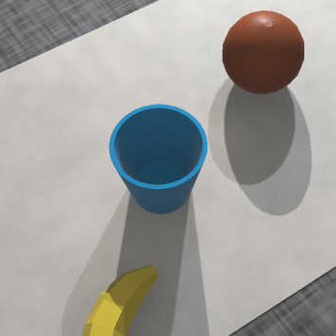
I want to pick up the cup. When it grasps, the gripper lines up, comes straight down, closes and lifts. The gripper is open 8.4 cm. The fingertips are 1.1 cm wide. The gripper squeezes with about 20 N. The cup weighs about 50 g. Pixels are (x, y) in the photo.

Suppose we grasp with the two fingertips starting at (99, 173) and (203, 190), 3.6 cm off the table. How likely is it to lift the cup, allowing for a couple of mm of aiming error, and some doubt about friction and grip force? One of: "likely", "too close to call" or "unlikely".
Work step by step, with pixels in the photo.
Way in: clear.
The fingers overlap it by 3.5 cm from their tips.
Width at the pads: 6.8 cm
Once gripped, the pads press on it about 20° from head-on.
Weight: about 50 g
Center of mass: (159, 168), 1.5 cm horizontally from the middle of where it's gripped
The pads can hold that.
Answer: likely
